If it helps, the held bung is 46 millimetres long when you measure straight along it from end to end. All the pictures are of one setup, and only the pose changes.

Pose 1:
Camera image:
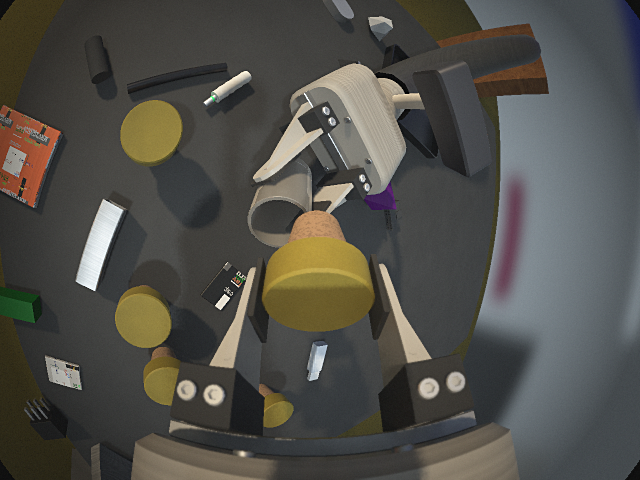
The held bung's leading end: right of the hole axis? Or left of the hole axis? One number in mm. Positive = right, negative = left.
19.5

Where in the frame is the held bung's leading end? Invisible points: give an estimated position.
(316, 229)

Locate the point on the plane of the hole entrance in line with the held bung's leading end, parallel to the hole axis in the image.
(316, 223)

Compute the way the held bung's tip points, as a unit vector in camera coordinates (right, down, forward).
[-0.03, -0.66, 0.75]

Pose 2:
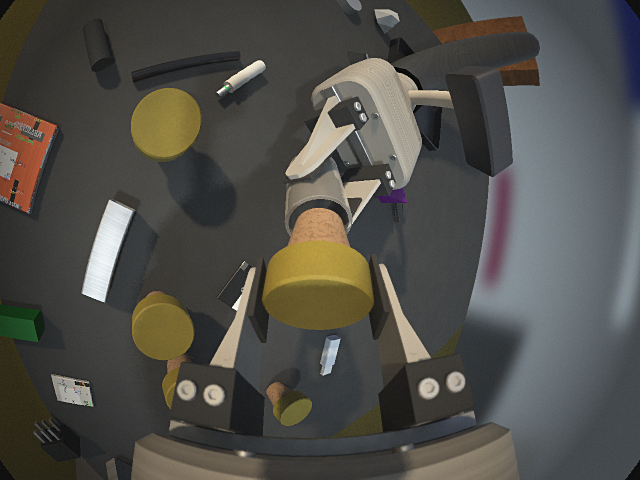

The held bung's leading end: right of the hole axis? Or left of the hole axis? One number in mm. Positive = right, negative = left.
0.0

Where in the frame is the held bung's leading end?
(319, 226)

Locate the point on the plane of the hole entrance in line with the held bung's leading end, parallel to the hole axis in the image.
(318, 224)

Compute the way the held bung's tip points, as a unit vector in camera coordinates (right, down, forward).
[0.01, -0.72, 0.69]

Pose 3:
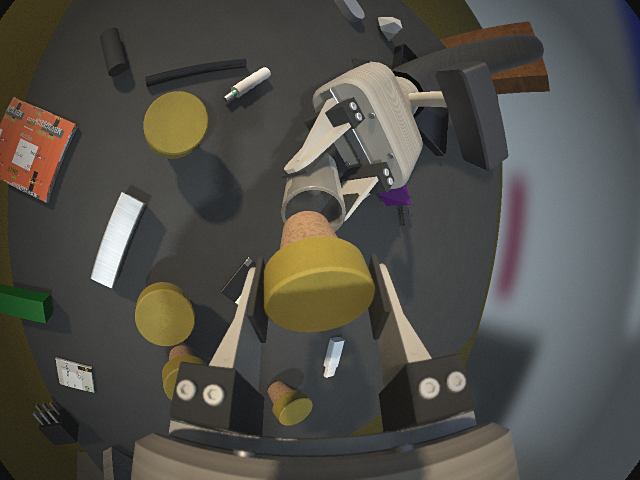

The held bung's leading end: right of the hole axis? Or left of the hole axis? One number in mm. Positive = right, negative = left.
-3.7

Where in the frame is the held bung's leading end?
(306, 230)

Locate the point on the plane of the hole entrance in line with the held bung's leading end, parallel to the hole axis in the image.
(306, 218)

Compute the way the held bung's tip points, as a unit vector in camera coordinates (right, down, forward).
[-0.16, -0.65, 0.74]

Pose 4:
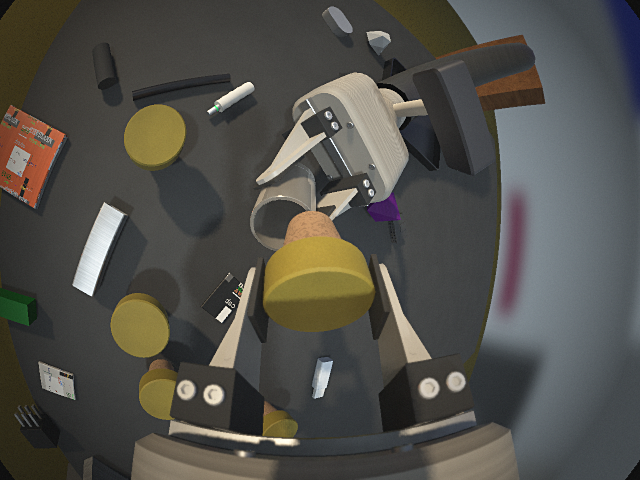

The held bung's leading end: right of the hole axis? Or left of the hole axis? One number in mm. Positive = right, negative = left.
14.6

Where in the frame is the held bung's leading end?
(310, 230)

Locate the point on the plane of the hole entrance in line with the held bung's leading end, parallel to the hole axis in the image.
(310, 228)

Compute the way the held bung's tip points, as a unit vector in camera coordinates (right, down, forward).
[-0.10, -0.65, 0.75]

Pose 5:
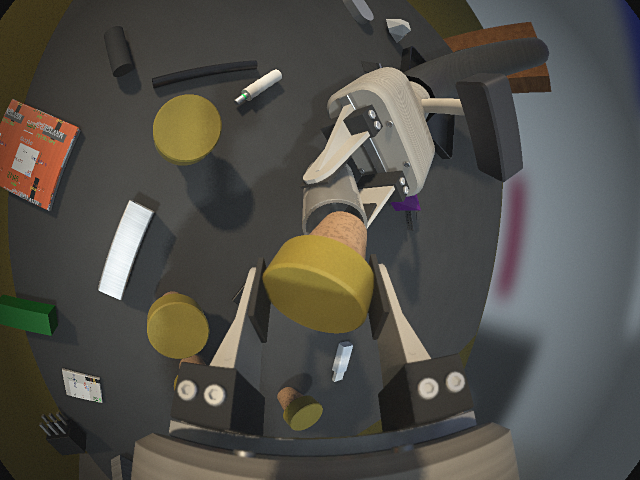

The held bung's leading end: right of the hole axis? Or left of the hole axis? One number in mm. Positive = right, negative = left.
4.4

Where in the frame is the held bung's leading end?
(344, 231)

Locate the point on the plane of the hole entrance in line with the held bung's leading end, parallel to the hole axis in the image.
(343, 224)

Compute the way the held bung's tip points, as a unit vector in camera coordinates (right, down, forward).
[0.34, -0.63, 0.70]

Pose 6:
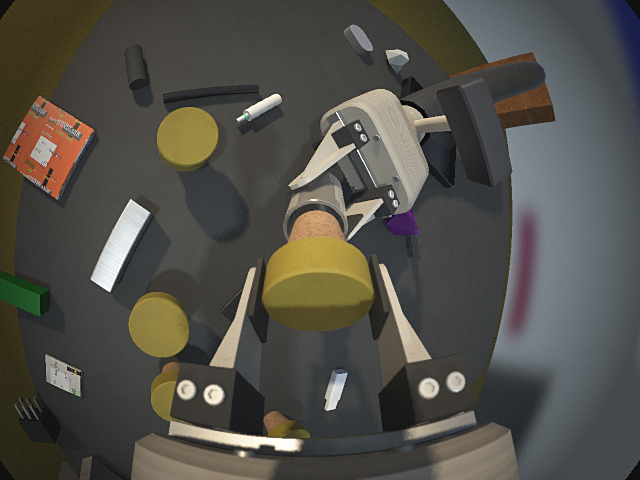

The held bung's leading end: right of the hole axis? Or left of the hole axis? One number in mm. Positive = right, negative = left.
0.5

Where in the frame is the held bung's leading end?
(316, 229)

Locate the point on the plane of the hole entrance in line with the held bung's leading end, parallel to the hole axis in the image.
(316, 225)

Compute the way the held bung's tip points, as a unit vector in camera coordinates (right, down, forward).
[-0.03, -0.66, 0.75]

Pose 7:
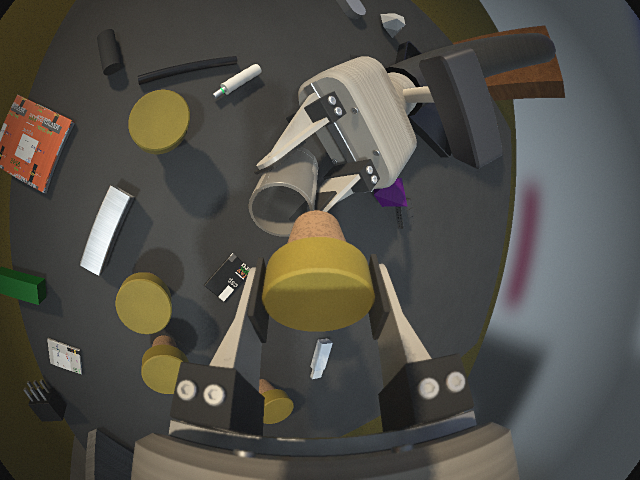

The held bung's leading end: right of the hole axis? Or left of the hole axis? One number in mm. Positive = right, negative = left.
19.9

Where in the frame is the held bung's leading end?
(316, 229)

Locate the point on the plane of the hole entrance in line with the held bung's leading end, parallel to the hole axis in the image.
(316, 222)

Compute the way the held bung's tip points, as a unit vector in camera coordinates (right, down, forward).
[-0.03, -0.66, 0.75]

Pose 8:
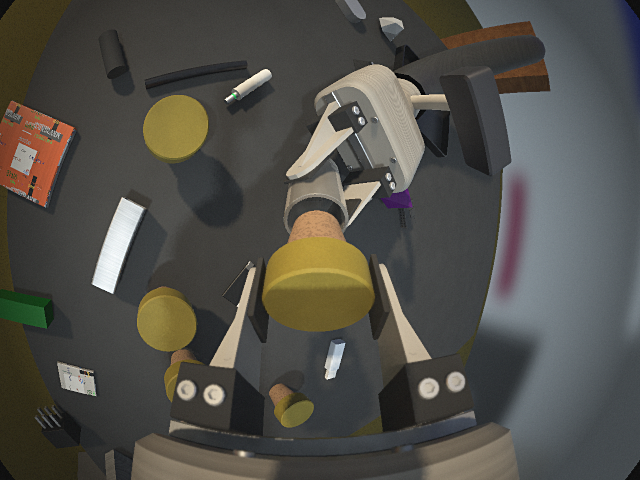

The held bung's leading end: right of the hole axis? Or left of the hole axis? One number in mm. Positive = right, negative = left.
0.0

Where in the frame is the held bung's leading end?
(316, 229)

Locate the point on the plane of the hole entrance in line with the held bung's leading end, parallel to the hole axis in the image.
(316, 221)

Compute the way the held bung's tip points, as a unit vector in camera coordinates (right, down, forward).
[-0.03, -0.66, 0.75]
